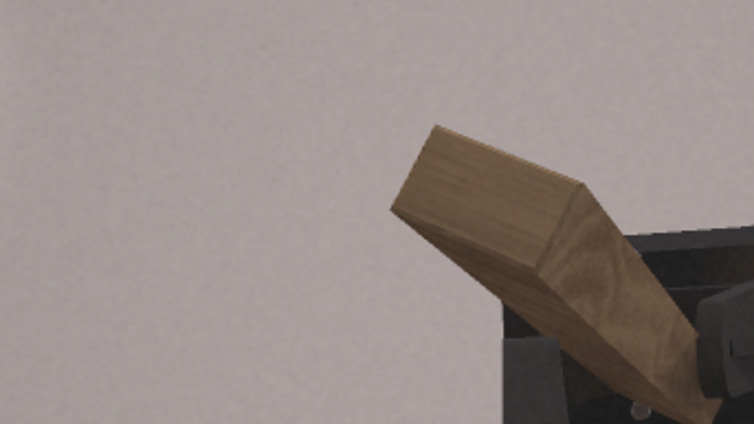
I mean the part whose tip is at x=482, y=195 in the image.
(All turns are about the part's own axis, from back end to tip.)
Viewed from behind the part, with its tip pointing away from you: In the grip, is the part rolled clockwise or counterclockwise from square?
Counterclockwise

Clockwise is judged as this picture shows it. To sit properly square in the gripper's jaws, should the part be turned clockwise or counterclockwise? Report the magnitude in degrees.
Counterclockwise, 26°

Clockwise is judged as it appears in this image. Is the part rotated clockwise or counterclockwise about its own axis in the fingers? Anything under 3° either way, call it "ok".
Clockwise

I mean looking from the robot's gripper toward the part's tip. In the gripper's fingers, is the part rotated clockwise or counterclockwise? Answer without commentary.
Counterclockwise
